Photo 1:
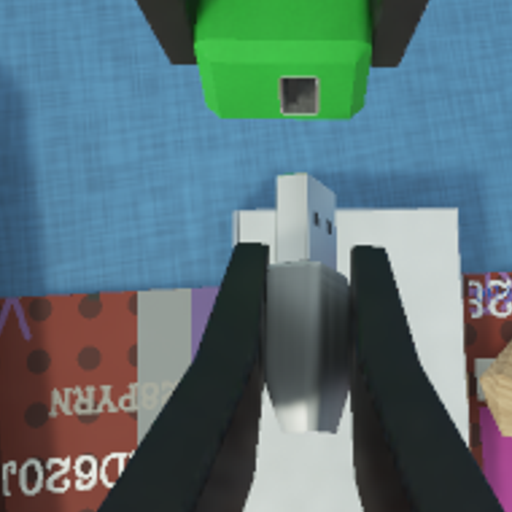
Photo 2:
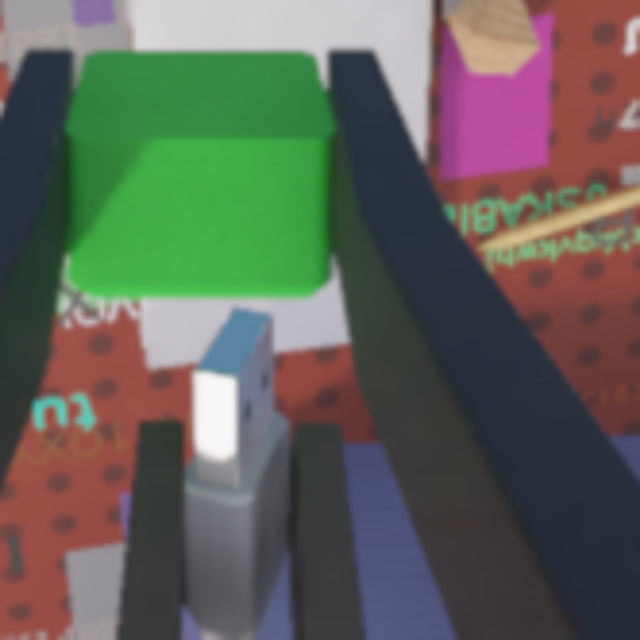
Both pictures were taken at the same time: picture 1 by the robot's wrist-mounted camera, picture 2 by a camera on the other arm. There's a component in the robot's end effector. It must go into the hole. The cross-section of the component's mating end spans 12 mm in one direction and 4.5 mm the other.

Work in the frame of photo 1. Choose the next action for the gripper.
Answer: Swing the component's back end 3.5° toward the camera, pivoting on its tip. Twist it 20.9° clockwise, as seen from its back end. Shift the component 1.3 mm left and 3.6 mm toward the camera. Then push it straight in.
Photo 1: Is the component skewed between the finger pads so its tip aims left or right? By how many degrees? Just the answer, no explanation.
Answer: Left, 2.1°
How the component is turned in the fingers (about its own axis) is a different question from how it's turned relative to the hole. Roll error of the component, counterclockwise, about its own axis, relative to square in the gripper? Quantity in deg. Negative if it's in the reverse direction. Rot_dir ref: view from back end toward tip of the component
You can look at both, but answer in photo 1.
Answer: +20.7
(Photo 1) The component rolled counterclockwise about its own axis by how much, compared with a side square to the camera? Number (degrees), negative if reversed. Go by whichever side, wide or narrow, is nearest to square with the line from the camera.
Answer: +20.4
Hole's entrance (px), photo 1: (299, 96)
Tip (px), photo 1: (307, 184)
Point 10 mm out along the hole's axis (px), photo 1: (298, 162)
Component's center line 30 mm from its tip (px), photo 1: (309, 416)
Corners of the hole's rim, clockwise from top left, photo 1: (281, 77), (317, 77), (316, 113), (282, 113)
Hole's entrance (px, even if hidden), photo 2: (222, 244)
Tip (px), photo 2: (234, 340)
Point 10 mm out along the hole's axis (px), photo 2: (222, 341)
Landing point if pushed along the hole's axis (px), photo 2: (234, 228)
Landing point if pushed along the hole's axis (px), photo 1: (307, 106)
